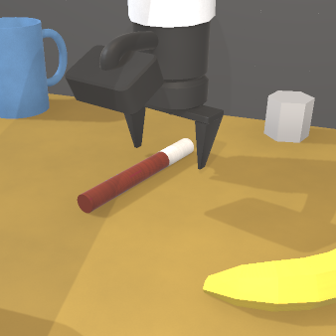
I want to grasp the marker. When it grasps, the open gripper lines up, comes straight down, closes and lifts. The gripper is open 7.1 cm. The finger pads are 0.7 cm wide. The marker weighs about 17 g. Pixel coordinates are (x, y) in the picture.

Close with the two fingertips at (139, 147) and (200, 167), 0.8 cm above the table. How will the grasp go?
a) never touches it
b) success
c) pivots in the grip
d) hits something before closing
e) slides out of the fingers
b
